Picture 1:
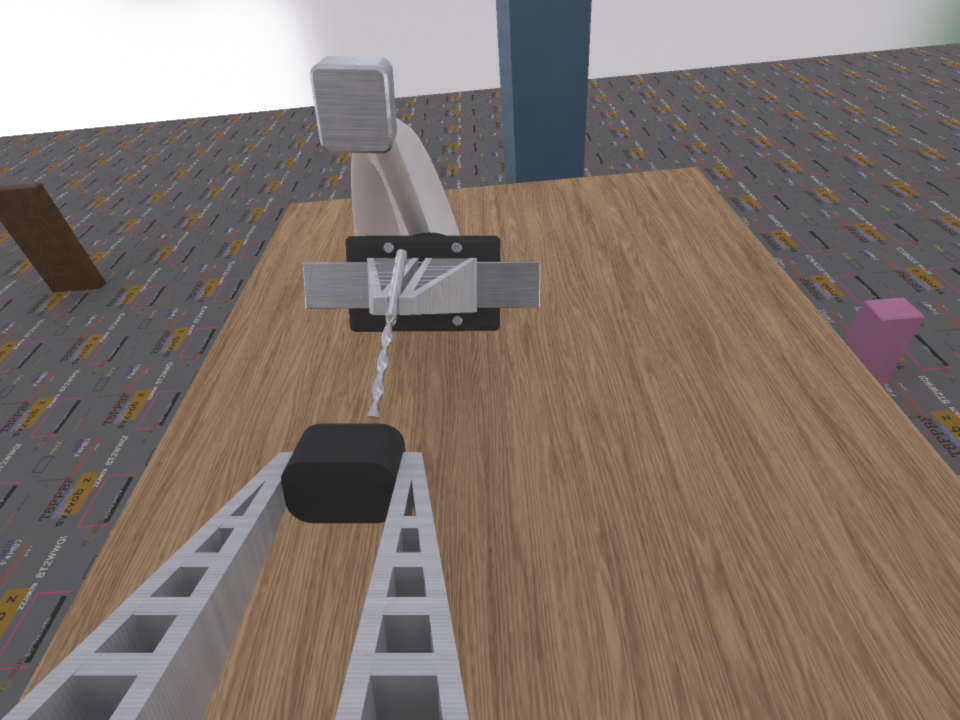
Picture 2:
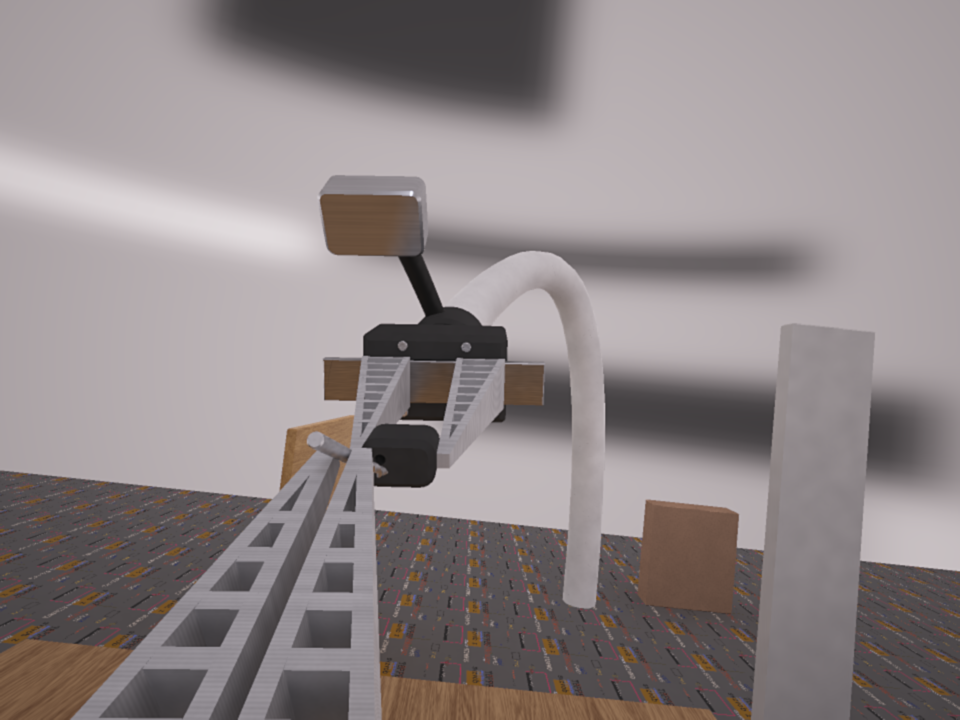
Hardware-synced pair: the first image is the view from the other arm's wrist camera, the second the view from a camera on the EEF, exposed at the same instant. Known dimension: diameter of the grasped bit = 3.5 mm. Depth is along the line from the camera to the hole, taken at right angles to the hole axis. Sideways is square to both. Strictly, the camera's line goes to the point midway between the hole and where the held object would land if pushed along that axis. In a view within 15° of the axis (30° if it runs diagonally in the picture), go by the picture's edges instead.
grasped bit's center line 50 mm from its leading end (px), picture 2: (330, 447)
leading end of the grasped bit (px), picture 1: (374, 417)
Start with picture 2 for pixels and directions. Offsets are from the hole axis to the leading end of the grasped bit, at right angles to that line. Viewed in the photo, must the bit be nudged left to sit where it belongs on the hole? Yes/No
Yes
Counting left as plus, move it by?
2.5 mm
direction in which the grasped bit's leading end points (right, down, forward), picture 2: [0.05, 0.31, 0.95]
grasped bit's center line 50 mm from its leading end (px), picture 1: (398, 275)
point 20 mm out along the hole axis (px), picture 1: (390, 398)
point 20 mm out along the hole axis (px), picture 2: (365, 486)
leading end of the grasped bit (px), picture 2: (382, 473)
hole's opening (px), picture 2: (379, 459)
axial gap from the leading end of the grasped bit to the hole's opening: 10.4 mm
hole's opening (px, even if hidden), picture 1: (378, 440)
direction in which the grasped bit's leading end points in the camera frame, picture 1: [-0.04, 0.83, -0.55]
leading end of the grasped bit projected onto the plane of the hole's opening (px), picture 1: (366, 440)
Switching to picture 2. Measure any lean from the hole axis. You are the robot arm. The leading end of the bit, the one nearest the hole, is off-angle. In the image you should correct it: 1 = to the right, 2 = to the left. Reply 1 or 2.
2
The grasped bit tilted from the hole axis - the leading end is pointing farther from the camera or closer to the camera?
farther
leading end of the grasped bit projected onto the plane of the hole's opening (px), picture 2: (388, 460)
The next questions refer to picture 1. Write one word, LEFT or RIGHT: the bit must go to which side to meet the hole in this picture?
RIGHT
